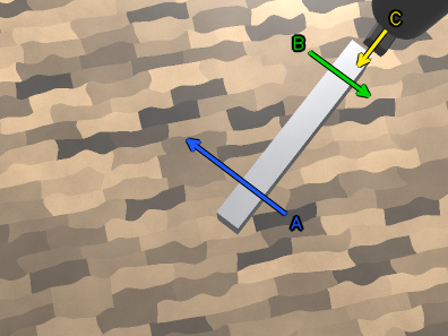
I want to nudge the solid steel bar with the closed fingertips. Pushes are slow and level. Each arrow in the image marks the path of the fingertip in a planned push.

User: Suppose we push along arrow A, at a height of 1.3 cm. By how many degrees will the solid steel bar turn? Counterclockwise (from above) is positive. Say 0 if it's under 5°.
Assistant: -45
